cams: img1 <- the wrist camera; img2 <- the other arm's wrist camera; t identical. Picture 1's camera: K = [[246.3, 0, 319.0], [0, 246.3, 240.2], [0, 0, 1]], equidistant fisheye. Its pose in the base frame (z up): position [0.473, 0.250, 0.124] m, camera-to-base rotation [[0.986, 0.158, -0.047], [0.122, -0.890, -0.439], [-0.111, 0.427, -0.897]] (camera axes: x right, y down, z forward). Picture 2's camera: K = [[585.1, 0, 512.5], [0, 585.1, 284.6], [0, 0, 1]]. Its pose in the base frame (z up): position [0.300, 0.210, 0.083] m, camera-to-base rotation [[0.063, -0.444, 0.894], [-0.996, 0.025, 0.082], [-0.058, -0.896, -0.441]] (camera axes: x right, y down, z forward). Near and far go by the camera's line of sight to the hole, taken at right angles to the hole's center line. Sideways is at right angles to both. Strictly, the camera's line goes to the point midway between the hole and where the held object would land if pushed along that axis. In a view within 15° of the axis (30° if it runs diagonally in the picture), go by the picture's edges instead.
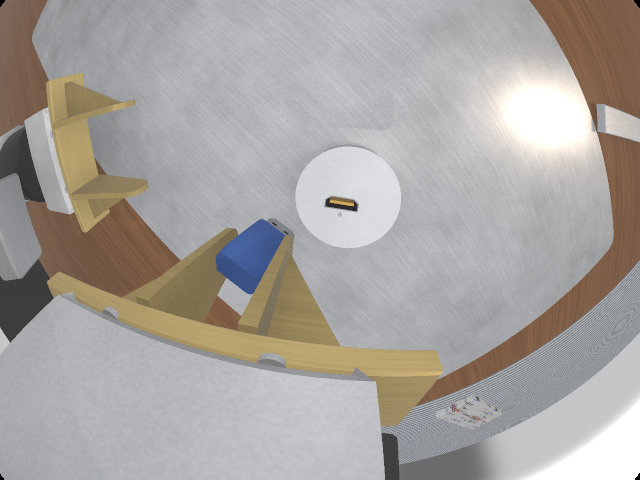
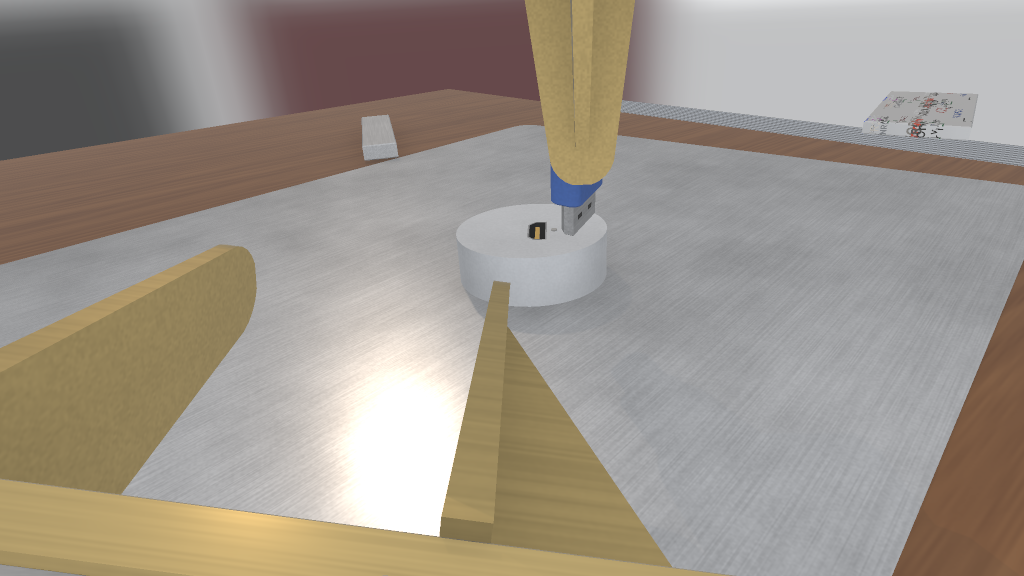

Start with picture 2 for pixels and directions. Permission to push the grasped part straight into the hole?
No. Swing the grasped part's rear end 8° further from the camera, pivoting on its tip. Roll it 27° anticlockwise, as seen from its rear end. Shift the grasped part 1.2 cm to the left and 2.5 cm further from the camera. Then guide it straight in.
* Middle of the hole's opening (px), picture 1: [341, 203]
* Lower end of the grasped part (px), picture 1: [281, 228]
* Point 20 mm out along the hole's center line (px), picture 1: [340, 218]
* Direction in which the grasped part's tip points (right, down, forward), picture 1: [0.25, -0.41, 0.88]
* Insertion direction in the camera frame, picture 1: [0.11, -0.43, 0.90]
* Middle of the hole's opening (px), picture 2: [537, 230]
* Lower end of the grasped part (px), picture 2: [576, 223]
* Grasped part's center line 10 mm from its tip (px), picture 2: [577, 189]
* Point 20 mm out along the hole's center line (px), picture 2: [534, 169]
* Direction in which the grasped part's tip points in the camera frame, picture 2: [0.05, 0.82, 0.57]
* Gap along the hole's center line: 1.1 cm
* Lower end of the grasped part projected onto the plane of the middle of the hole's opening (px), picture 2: [577, 260]
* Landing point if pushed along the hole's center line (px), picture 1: [287, 219]
